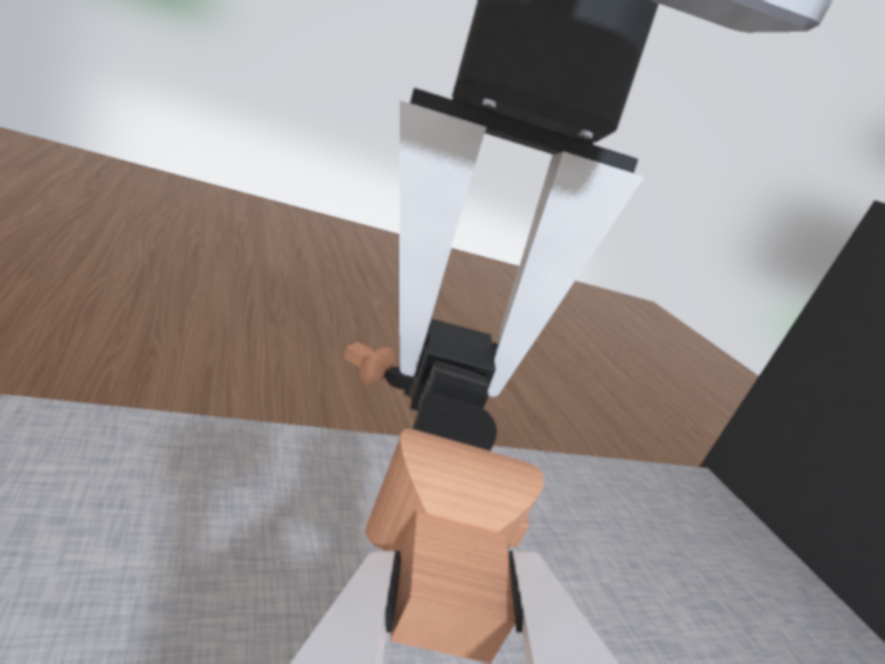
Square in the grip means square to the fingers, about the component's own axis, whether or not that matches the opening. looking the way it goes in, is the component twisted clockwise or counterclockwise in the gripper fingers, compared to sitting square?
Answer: clockwise
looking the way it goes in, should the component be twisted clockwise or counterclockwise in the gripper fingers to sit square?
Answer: counterclockwise
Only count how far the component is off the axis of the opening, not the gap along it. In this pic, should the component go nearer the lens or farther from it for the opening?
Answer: Farther
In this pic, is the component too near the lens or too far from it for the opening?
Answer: Too near
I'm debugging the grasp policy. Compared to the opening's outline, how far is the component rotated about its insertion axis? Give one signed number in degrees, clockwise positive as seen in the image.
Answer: 2.7°
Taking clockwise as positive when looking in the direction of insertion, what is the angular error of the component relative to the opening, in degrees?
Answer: 2.7°
